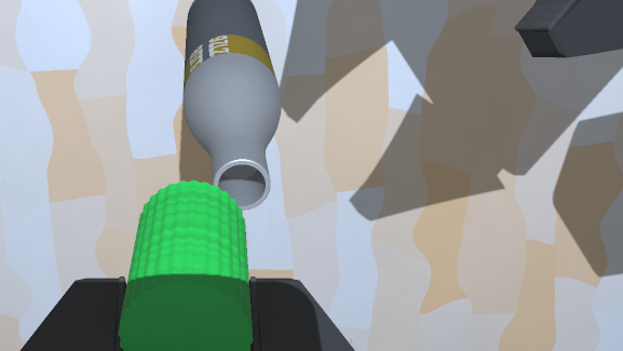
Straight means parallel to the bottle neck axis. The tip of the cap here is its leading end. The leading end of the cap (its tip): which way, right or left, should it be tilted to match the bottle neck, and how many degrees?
Left, 2°
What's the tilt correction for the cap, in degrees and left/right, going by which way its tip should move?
2° left
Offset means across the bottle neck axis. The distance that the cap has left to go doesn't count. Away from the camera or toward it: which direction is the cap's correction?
Away from the camera.
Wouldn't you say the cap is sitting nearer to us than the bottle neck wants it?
Yes
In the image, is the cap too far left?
Yes
